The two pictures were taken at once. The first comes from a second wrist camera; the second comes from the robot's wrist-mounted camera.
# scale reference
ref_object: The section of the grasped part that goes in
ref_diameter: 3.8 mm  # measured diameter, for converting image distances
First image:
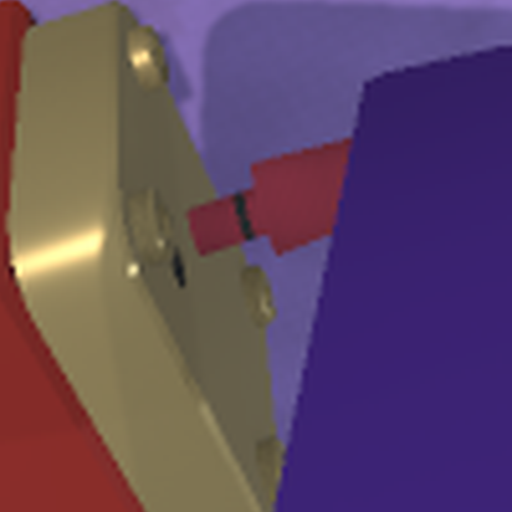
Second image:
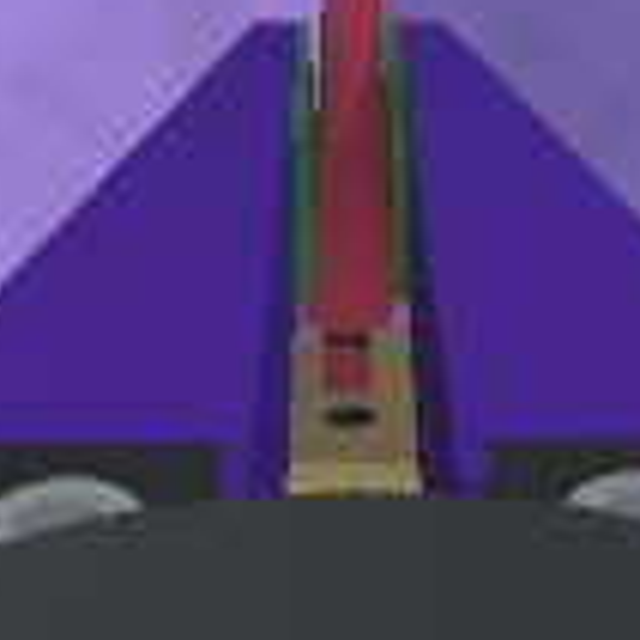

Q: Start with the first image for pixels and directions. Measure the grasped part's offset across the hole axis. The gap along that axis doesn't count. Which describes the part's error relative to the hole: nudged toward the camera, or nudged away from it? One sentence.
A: It's nudged away from the camera.
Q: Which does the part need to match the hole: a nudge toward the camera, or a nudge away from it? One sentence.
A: It needs a nudge toward the camera.
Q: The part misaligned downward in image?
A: No
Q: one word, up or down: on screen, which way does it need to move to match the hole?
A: down
